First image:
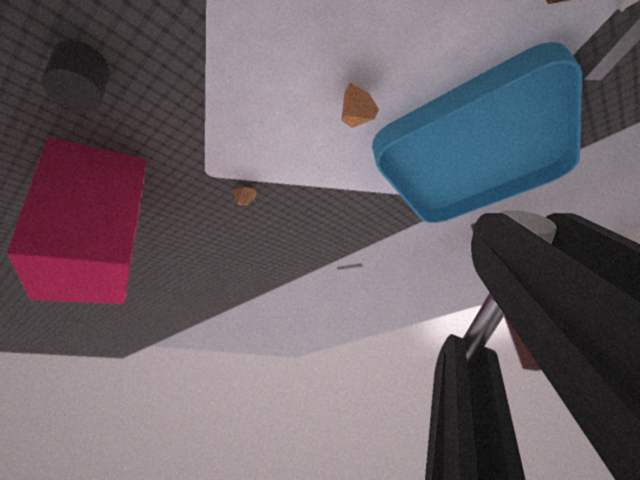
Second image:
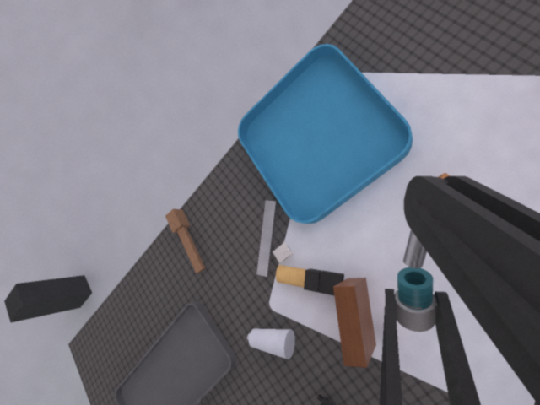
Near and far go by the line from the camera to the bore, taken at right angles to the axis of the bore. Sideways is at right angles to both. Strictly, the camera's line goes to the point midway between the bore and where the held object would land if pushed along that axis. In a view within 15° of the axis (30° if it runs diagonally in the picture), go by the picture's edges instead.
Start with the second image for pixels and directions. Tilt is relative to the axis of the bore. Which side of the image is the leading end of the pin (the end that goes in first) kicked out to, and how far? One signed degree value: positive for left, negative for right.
11.7°

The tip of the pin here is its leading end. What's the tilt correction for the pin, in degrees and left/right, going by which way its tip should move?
11.7° right

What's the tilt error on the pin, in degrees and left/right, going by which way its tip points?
11.7° left

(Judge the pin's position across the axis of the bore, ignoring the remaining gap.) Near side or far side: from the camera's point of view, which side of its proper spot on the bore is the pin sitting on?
Far side

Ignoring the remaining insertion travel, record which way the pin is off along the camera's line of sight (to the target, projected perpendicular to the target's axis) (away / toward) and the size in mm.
Away, 1.5 mm

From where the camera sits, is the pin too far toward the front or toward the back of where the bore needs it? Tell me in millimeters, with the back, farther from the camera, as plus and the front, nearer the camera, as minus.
+1.5 mm

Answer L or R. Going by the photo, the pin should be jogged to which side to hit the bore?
R

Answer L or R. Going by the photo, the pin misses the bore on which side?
L

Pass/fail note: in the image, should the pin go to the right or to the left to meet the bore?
To the right
